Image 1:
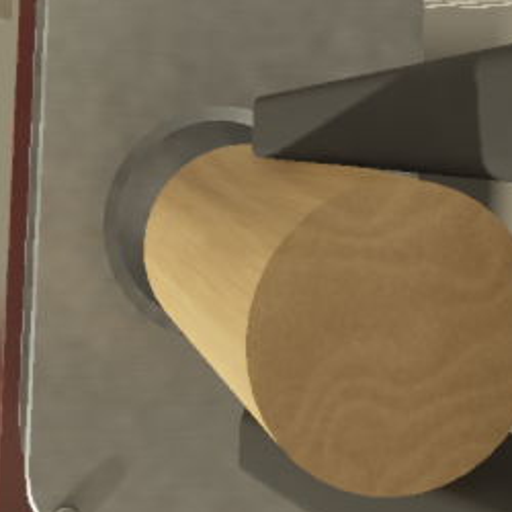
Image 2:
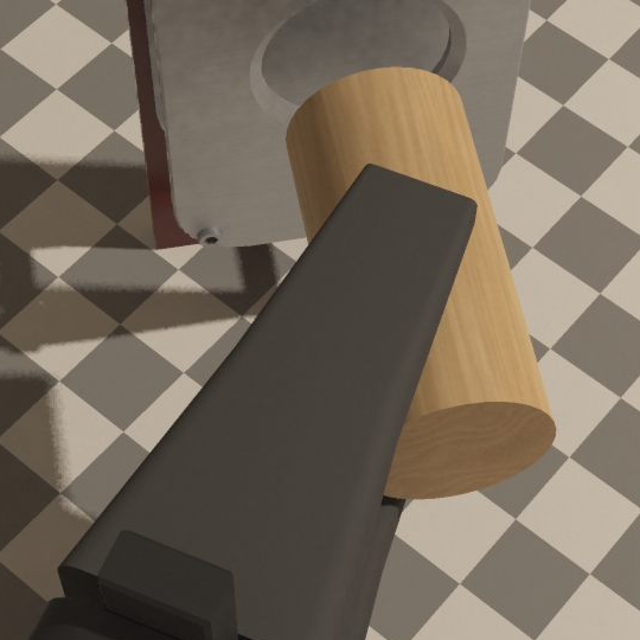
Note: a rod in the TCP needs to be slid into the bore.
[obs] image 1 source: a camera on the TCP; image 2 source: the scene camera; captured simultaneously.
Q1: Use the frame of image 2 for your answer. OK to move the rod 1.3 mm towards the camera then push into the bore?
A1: Not yet. That move goes the wrong way. Shift the rod 1.3 mm away from the camera. Then slide it straight in.
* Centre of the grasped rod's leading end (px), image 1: (244, 245)
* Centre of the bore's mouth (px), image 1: (220, 223)
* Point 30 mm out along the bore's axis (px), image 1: (279, 256)
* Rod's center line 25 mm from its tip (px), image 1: (300, 279)
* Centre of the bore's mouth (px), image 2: (358, 63)
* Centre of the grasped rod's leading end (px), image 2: (374, 126)
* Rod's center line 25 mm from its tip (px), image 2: (411, 272)
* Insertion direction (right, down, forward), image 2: [-0.19, -0.85, 0.49]
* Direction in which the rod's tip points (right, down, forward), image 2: [-0.19, -0.85, 0.49]
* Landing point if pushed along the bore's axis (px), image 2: (357, 58)
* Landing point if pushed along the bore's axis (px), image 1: (222, 232)
